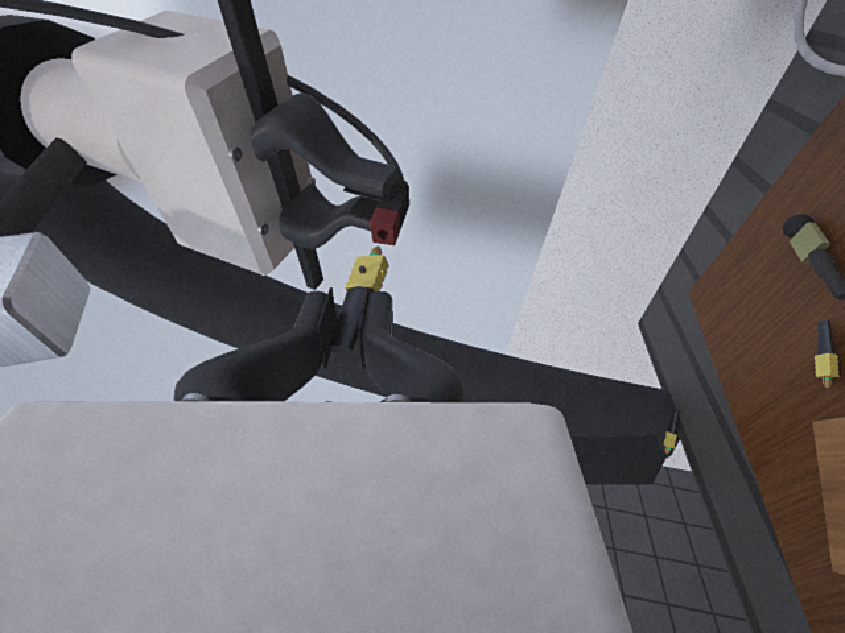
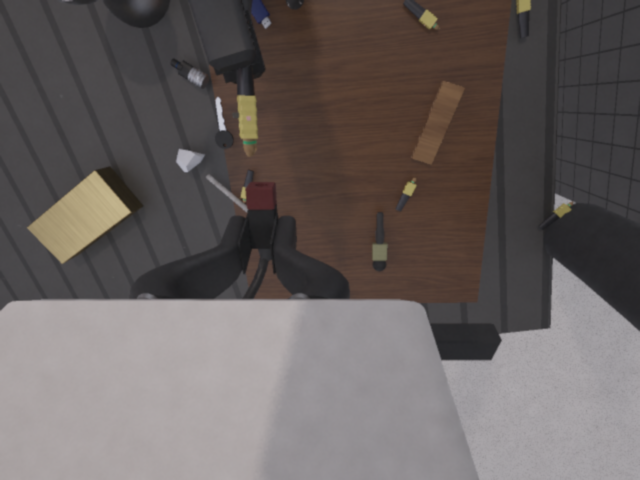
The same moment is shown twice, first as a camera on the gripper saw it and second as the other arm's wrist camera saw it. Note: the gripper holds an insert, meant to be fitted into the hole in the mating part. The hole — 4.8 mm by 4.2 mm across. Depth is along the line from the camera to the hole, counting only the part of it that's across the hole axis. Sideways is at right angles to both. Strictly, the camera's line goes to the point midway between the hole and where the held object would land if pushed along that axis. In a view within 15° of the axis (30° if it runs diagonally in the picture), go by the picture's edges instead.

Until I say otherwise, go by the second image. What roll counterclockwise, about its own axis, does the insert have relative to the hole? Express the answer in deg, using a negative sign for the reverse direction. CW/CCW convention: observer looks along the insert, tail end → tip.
16
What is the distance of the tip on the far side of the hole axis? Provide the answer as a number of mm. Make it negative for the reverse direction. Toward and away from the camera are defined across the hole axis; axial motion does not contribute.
2.1
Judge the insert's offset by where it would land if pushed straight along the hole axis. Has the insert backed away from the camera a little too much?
Yes
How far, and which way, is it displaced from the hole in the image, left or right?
3.0 mm left
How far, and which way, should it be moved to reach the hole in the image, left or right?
3.0 mm right
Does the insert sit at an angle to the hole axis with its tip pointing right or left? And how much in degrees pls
Left, 1 deg
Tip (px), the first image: (378, 247)
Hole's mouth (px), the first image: (382, 234)
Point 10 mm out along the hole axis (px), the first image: (374, 254)
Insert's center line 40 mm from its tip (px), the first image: (340, 348)
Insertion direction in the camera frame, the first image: [0.20, -0.77, 0.61]
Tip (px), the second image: (249, 156)
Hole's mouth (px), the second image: (260, 184)
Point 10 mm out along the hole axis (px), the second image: (258, 156)
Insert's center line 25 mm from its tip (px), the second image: (245, 77)
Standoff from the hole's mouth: 9.9 mm
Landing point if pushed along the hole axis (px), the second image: (252, 183)
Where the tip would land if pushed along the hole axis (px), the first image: (386, 227)
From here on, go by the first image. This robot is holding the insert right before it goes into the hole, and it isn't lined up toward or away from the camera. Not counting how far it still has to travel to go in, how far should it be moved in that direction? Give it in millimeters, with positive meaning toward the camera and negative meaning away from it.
-3.6 mm
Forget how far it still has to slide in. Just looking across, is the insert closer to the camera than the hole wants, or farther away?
closer
